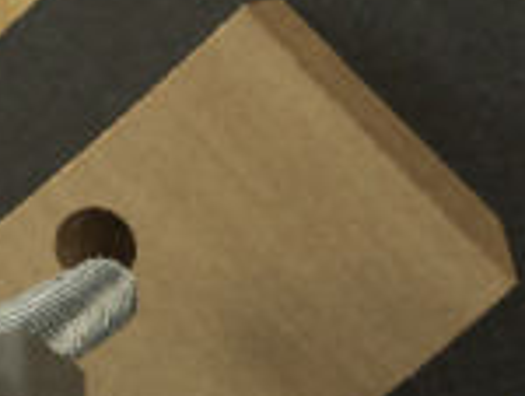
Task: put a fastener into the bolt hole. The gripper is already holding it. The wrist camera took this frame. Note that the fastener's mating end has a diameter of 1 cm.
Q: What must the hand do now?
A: Swing the fastener's back end 4° to the right, pivoting on its tip. Move the fastener 4 mm to the left and 3 mm toward the top of the picture. Then push it straight in.
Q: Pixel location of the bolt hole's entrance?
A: [95, 247]
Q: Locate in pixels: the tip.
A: [103, 294]
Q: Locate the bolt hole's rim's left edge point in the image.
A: [53, 244]
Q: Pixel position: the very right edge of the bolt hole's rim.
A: [136, 249]
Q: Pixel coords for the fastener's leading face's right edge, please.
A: [140, 297]
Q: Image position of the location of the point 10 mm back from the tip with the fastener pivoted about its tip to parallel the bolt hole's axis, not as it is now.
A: [80, 316]
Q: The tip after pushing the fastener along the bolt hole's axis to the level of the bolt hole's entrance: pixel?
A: [127, 272]
